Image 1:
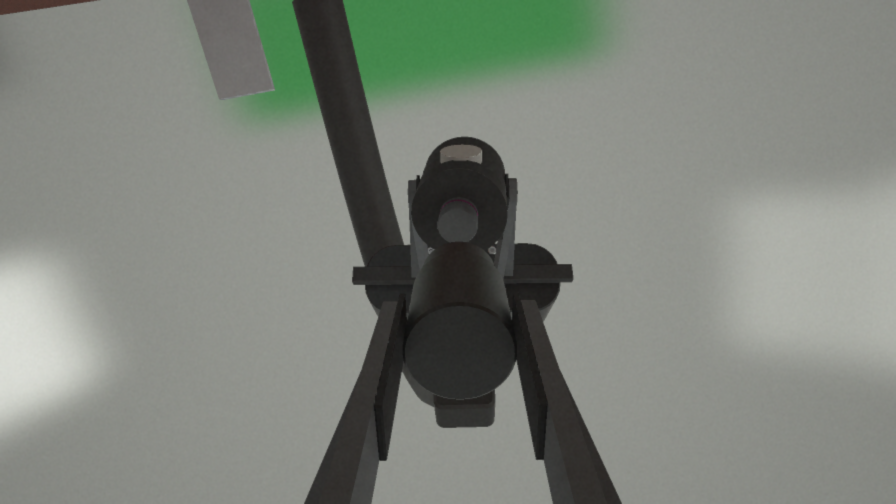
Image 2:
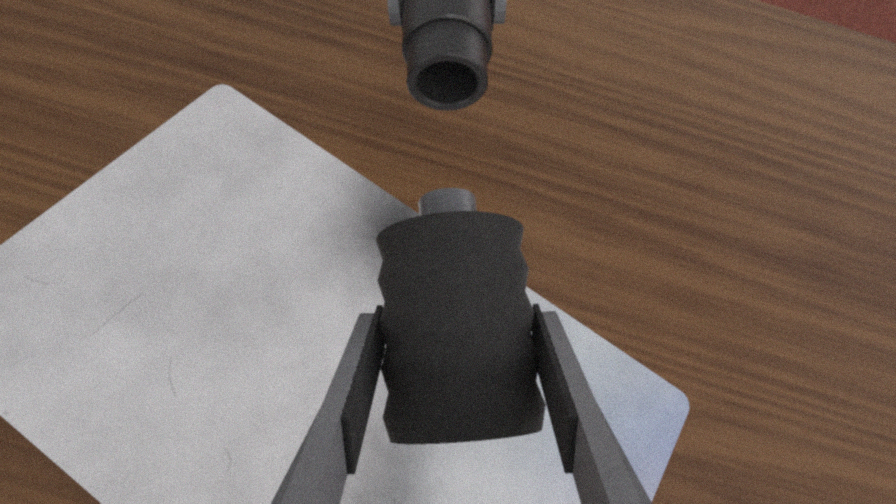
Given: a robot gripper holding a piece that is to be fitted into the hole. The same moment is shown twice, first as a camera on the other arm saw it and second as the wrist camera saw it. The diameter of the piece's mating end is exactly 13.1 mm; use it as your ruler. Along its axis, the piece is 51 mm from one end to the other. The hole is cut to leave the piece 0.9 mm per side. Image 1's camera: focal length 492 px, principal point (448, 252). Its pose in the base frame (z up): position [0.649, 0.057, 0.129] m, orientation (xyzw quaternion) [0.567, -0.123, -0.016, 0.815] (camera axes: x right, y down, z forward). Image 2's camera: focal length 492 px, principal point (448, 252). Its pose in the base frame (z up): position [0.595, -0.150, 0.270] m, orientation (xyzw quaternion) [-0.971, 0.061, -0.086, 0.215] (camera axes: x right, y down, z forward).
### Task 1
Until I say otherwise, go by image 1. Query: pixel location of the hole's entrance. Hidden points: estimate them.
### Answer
(458, 275)
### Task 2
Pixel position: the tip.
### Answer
(457, 227)
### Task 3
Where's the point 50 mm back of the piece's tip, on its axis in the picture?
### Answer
(465, 173)
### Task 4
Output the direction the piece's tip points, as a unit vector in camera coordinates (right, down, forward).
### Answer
[-0.08, 0.49, -0.87]
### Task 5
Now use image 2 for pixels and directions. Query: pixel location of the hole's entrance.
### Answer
(447, 85)
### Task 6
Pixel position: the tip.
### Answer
(446, 199)
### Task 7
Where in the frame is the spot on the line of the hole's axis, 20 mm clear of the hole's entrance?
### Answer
(447, 153)
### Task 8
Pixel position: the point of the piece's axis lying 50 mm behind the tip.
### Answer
(465, 429)
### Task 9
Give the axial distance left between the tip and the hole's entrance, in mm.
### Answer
30 mm
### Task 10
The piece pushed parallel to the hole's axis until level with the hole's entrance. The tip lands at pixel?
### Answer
(446, 94)
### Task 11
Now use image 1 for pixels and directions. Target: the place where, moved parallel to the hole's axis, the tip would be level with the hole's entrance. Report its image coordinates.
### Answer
(457, 264)
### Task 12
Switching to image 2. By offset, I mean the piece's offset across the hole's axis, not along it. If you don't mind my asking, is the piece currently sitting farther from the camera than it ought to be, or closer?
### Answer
farther
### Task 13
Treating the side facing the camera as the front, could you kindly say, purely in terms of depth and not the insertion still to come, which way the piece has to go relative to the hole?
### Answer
Toward the front
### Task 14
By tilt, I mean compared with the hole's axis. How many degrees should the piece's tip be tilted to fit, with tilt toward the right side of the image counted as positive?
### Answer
4°
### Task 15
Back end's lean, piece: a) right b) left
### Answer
a
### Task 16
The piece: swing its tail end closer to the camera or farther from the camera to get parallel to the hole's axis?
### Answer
closer
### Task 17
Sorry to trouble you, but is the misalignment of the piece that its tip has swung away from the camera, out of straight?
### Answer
No
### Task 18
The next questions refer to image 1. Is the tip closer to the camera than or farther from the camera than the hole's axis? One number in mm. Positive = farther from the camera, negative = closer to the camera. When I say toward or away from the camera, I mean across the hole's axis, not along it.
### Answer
-3
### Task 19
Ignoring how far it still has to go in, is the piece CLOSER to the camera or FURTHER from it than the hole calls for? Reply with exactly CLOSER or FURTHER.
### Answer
CLOSER
